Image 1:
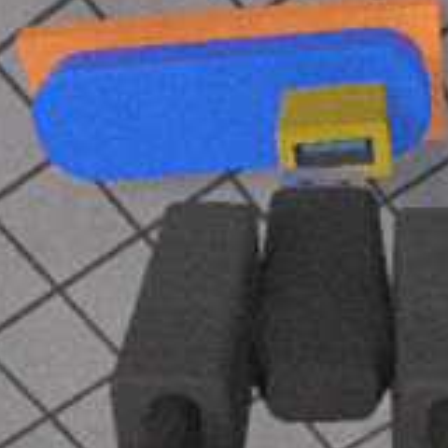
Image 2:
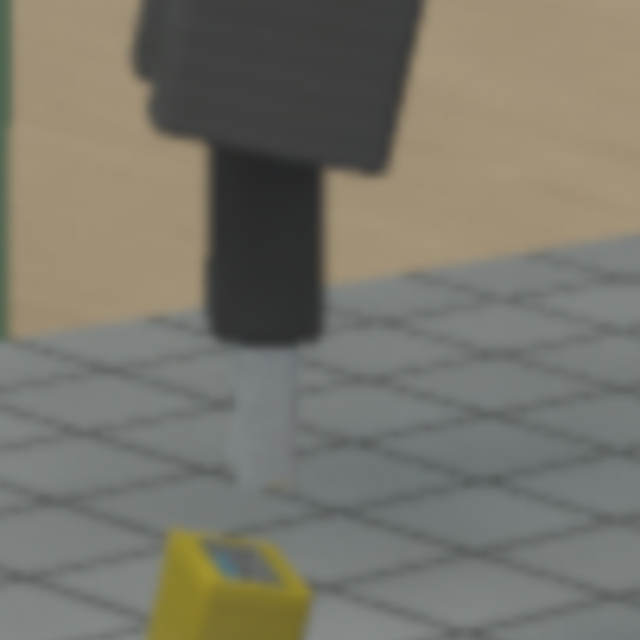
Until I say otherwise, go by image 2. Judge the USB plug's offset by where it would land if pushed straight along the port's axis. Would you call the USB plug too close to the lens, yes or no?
Yes
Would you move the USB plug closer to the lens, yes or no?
No
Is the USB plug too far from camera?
No
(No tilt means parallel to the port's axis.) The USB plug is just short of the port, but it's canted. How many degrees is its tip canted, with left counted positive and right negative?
-11°
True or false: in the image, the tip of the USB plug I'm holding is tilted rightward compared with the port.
True
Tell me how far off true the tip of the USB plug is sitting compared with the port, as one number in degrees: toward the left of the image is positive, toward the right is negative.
-11°
